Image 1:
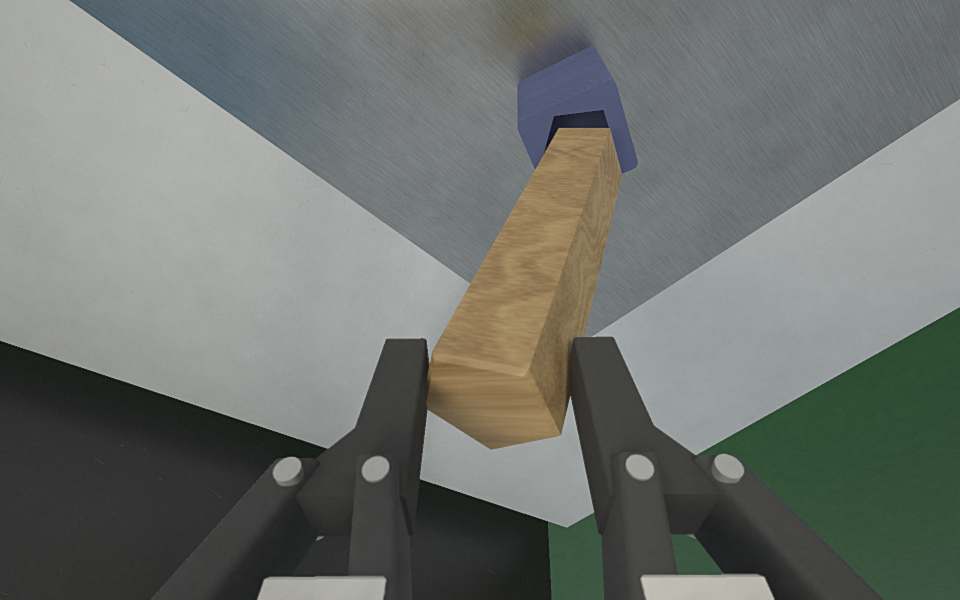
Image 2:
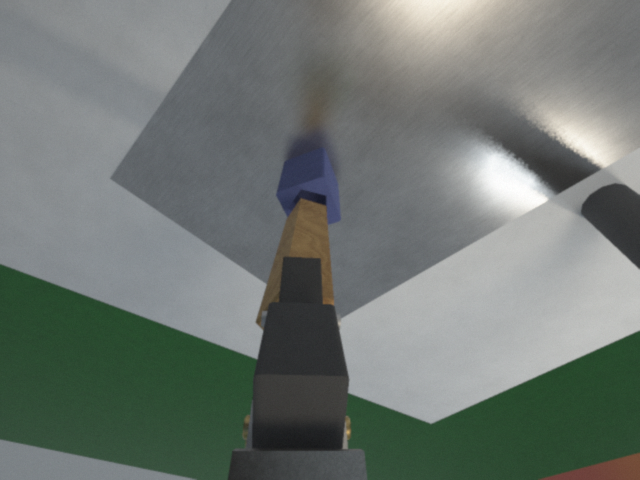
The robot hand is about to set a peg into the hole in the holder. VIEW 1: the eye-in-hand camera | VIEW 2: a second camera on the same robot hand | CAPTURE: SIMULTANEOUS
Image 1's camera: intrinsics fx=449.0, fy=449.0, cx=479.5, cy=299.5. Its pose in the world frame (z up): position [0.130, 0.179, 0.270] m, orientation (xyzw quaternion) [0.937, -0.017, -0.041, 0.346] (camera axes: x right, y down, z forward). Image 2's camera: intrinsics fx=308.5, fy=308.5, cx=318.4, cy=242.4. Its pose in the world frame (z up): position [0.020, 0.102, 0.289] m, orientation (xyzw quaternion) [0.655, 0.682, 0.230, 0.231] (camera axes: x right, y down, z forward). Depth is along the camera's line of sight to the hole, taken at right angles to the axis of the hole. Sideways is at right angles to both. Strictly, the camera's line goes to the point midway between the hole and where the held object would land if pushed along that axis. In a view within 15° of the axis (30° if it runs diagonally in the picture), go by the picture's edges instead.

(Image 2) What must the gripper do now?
Swing the peg's tail end 15.3° away from the viewer, pivoting on its tip. Then push it straight in.
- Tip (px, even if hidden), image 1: (583, 160)
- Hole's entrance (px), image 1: (578, 145)
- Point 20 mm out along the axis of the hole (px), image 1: (583, 163)
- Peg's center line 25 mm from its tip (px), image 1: (573, 185)
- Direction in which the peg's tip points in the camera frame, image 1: [0.32, -0.62, 0.71]
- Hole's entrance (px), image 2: (309, 207)
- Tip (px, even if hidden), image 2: (308, 218)
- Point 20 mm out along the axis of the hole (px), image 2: (308, 220)
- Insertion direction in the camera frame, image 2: [0.01, -0.62, 0.79]
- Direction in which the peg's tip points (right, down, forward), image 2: [0.00, -0.39, 0.92]
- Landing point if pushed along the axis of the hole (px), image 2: (309, 207)
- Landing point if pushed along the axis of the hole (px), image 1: (579, 145)
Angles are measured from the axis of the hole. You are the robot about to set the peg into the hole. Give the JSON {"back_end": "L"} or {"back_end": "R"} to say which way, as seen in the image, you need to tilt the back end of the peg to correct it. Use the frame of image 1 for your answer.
{"back_end": "R"}
